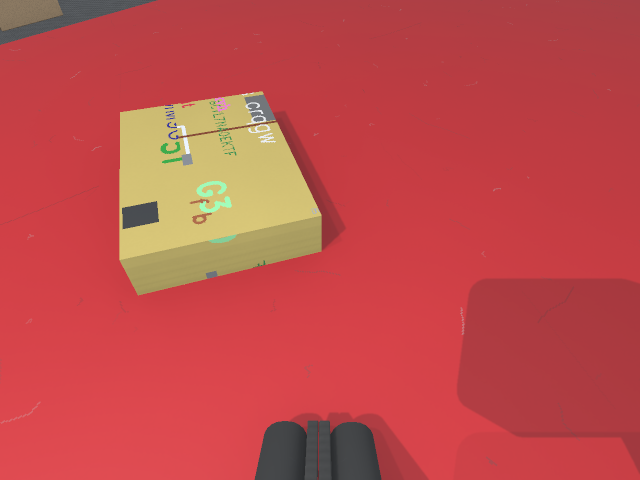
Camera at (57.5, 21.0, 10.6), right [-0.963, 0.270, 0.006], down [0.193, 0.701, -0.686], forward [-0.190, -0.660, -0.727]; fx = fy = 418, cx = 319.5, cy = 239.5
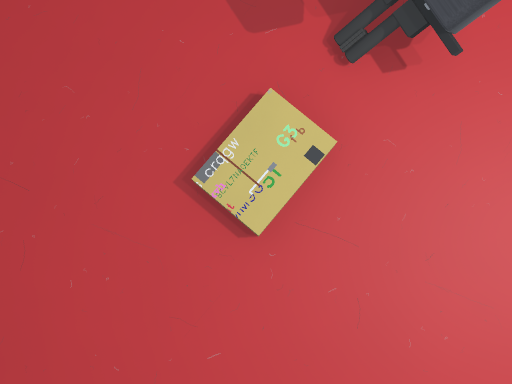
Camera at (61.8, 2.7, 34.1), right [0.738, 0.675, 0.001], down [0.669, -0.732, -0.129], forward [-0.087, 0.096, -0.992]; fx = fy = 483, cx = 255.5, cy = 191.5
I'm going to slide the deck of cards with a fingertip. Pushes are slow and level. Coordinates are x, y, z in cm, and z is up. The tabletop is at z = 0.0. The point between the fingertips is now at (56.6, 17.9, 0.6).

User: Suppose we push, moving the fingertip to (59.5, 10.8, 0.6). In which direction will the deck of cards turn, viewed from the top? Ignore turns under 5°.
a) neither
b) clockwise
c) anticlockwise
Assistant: b
